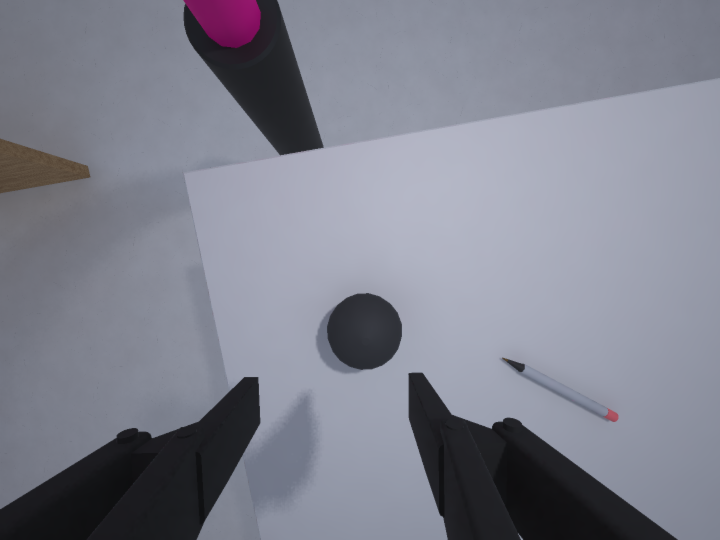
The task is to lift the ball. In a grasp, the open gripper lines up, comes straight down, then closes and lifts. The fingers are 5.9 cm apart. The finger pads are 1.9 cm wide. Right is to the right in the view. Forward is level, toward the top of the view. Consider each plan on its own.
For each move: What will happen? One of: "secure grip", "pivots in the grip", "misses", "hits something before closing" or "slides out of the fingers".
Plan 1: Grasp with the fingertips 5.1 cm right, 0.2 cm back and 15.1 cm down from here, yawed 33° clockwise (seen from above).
hits something before closing
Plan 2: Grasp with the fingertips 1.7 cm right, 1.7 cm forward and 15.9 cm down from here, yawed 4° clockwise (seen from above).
slides out of the fingers
